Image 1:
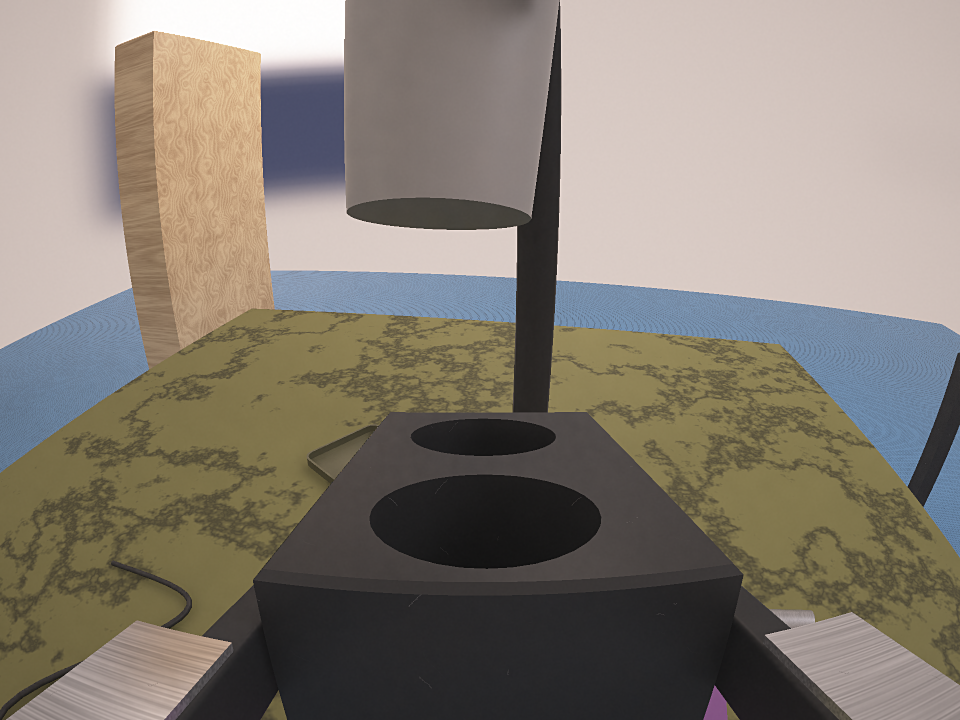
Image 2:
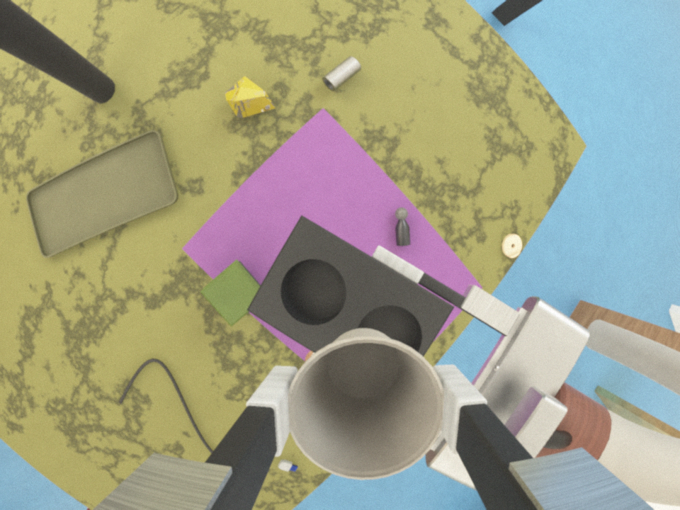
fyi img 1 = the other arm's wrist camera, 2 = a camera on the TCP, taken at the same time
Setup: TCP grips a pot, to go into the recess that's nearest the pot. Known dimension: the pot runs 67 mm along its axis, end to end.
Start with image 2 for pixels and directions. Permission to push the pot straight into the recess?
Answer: No. Move the pot 17 mm to the right. Then guide it straight in.
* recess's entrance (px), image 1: (485, 511)
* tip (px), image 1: (438, 216)
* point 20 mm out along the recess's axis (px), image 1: (485, 414)
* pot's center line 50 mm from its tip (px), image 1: (450, 17)
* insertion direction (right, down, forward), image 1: [0.00, 0.99, 0.11]
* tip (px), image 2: (363, 364)
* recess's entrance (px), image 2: (389, 338)
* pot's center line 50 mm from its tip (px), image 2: (365, 397)
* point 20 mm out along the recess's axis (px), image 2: (391, 344)
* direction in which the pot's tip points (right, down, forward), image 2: [0.05, 0.04, 1.00]
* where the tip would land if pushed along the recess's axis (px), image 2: (363, 339)
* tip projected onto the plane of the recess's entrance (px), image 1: (440, 486)
